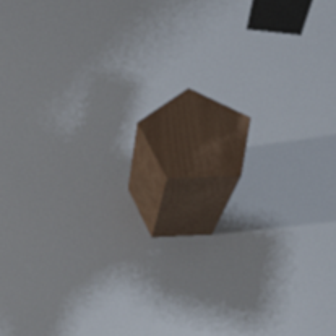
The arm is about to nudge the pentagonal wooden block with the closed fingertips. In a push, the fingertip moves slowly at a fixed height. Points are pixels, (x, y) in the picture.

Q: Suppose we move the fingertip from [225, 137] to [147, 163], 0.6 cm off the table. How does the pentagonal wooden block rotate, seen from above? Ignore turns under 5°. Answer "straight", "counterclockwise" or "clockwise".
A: counterclockwise
